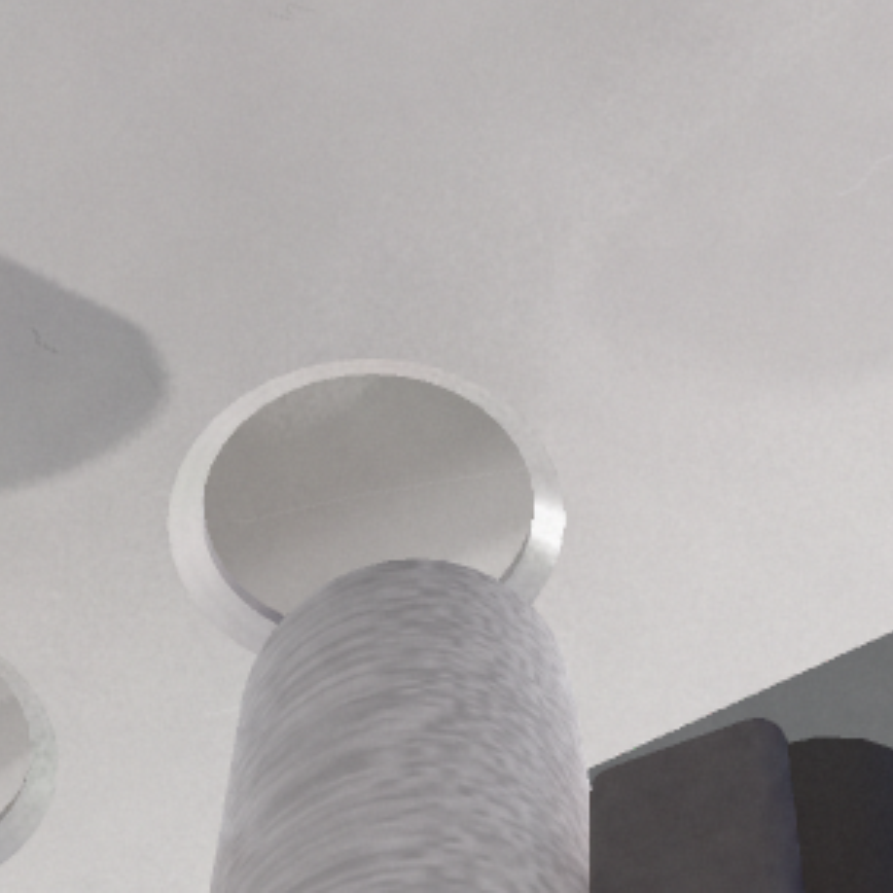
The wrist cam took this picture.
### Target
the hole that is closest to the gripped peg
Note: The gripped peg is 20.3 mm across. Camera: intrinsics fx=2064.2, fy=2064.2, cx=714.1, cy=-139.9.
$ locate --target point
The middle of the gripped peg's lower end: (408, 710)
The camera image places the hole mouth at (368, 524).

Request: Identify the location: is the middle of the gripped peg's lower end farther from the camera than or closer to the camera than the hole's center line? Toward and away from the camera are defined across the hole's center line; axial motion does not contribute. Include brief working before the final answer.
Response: Tip at (408, 710), hole at (368, 524)
Gap along the axis ≈ 13.9 mm
Pushed straight in, it lands at (415, 559)
Its miss has a component of 34.0 px farther from the camera
Scale that way ≈ 12.1 px/mm
Offset = 34.0 / 12.1 = 2.8 mm
=> Farther
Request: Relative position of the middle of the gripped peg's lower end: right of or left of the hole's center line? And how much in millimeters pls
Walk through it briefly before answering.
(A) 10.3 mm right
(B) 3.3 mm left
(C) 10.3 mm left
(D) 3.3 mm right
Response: Tip at (408, 710), hole at (368, 524)
Gap along the axis ≈ 13.9 mm
Pushed straight in, it lands at (415, 559)
Its miss has a component of 48.9 px right
Scale that way ≈ 14.94 px/mm
Offset = 48.9 / 14.94 = 3.3 mm
=> D
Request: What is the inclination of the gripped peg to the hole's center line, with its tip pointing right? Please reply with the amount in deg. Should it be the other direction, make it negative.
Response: -1
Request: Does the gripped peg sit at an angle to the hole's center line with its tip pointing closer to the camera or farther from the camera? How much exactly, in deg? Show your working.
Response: Tip at (408, 710)
10 mm back along its center line: (408, 792)
If it were straight, that would be at (402, 839)
The difference has a component of 40.8 px closer to the camera
At about 13.53 px/mm, that's 40.8 / 13.53 = 3.0 mm
Its back end leans asin(3.0 / 10) = 17° that way, so its tip points farther from the camera
=> Farther, 17°
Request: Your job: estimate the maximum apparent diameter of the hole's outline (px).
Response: 335 px
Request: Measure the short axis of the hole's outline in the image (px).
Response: 270 px
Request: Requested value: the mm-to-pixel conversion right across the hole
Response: 15.0
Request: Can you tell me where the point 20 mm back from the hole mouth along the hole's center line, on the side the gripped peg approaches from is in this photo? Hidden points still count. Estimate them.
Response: (350, 749)
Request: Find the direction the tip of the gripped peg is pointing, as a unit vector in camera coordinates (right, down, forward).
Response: [-0.15, -0.06, 0.99]
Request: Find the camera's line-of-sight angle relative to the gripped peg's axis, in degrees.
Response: 26°
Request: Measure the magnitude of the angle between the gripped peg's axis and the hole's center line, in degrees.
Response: 18°
